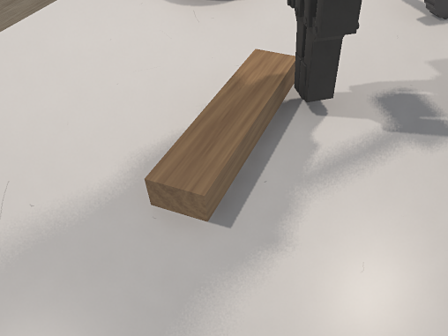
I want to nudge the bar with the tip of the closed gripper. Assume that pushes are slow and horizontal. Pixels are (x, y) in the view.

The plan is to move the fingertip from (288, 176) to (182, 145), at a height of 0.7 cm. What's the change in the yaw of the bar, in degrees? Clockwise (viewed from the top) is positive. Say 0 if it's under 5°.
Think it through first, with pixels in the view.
In the view, it goes mostly left.
The center of mass is at (236, 118).
The push's line passes below the center of mass.
Pushing left, below the center of mass, turns it clockwise.
Answer: 35
